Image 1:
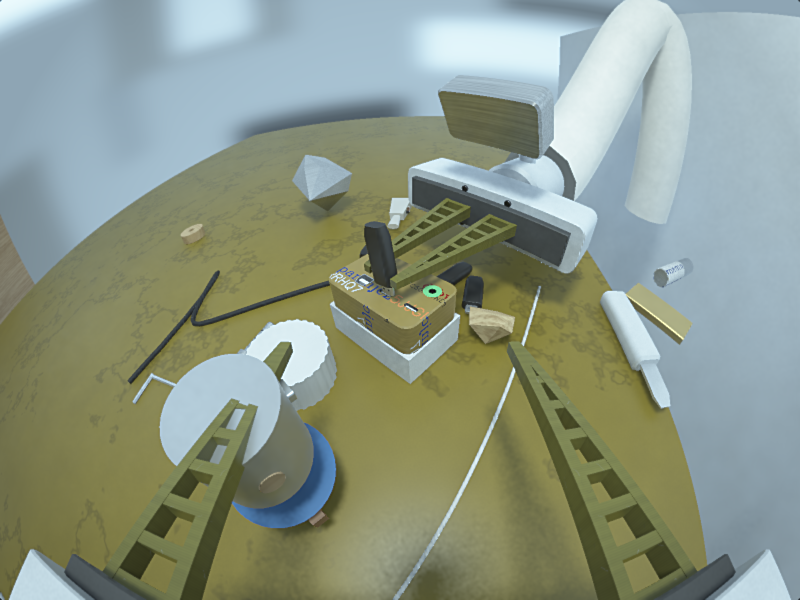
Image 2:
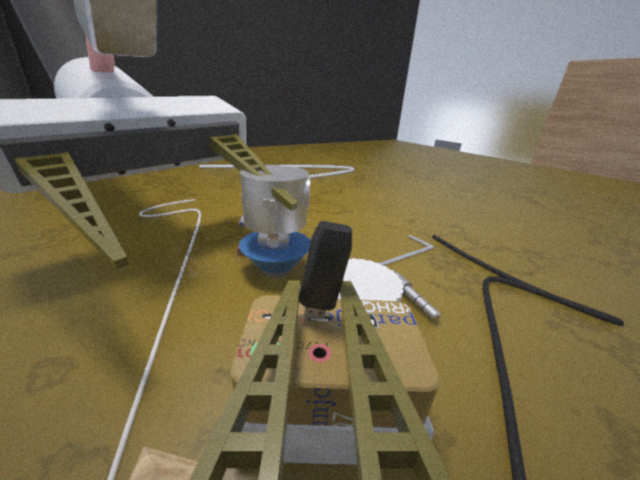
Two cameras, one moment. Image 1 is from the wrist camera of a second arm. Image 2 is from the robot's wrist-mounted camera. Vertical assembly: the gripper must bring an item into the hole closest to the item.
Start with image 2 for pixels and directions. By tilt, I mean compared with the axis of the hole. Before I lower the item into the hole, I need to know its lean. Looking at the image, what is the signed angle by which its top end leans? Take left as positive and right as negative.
-8°

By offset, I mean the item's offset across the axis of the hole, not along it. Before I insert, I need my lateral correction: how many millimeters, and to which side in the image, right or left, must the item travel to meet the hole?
2.4 mm, right

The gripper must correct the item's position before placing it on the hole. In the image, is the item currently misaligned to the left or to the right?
To the left
